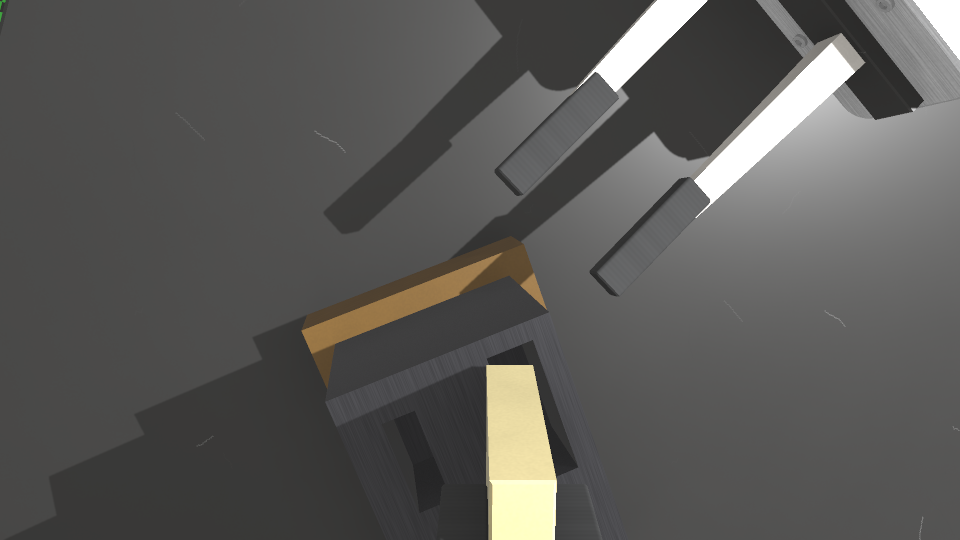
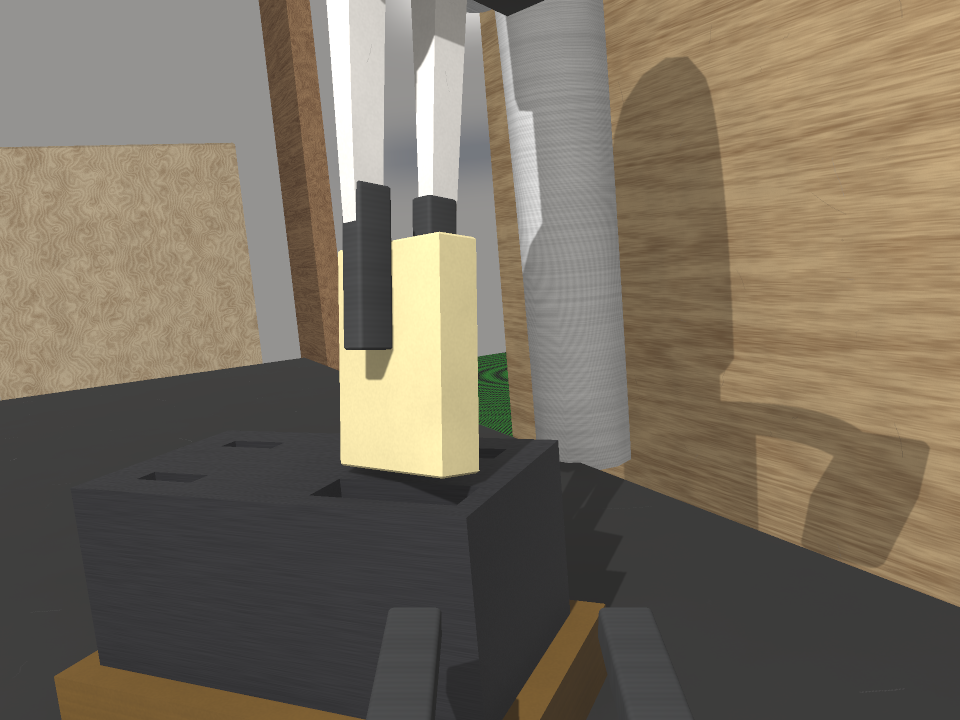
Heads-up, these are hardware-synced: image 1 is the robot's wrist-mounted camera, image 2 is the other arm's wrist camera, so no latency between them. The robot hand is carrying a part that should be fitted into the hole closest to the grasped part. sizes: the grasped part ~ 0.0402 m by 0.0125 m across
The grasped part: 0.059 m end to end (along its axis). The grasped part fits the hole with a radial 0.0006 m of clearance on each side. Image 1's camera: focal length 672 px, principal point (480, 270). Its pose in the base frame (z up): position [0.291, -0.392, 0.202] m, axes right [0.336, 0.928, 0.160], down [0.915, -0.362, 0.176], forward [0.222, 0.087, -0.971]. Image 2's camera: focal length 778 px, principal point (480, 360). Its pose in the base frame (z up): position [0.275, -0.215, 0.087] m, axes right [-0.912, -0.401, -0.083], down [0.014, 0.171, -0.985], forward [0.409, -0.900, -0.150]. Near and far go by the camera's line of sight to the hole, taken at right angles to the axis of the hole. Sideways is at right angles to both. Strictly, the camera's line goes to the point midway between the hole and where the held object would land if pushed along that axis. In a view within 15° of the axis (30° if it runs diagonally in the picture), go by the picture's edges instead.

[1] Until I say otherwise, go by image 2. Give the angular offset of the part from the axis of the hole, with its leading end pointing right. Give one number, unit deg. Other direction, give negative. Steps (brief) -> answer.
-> Leading end at (406, 469)
50 mm back along its center line: (404, 276)
If it were straight, that would be at (387, 276)
The difference has a component of 17.3 px right
At about 3.93 px/mm, that's 17.3 / 3.93 = 4.4 mm
Its back end leans asin(4.4 / 50) = 5° that way, so its leading end points left
Final answer: -5
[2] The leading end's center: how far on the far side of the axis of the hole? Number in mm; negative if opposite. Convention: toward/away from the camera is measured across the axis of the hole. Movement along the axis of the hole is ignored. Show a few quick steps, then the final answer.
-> Image 2: leading end at (406, 469), hole at (393, 491)
Image 1: leading end at (508, 432), hole at (533, 414)
Let g be the gap along the axis, d the offset away from image 2's camera, and s the offset to the right in image 2
s ≈ 3.9 mm
In image 2 it looks 5.2 mm out along the axis: 0.95 g + 0.3 d = 5.2
In image 1 it looks -8.5 mm across the axis (right is positive): -0.94 d - 0.35 s = -8.5
Solving: g = 3.1 mm, d = 7.6 mm
Final answer: 7.6
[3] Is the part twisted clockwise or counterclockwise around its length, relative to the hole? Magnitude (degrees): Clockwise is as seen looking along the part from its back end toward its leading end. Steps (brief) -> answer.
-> Across its leading end, its midline runs from (389, 471) to (423, 466)
Matched to the hole, that would run from (395, 472) to (417, 466)
So it's rolled about 20° clockwise
Final answer: 20° clockwise
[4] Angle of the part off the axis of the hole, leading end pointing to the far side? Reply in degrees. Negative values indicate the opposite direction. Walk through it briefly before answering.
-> If it were straight, the part would be seen about 74° from end-on
It's seen about 82° from end-on
Its back end leans 82 - 74 = 8° to the far side, so its leading end points to the near side
Final answer: -8
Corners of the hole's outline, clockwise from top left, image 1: (486, 358), (532, 339), (578, 467), (534, 485)
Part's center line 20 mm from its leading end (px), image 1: (512, 470)
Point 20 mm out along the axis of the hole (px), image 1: (552, 444)
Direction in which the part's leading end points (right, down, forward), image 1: [0.00, -0.24, 0.97]
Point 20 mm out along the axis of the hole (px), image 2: (385, 413)
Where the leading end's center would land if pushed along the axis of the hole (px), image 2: (407, 480)
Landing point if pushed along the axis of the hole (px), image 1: (506, 427)
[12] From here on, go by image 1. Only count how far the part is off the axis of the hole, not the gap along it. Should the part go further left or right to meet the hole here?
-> right
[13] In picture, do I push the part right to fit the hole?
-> Yes
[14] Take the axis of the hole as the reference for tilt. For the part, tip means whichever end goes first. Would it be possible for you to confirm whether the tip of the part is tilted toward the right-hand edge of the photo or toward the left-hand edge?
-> It is tilted toward the right-hand edge.
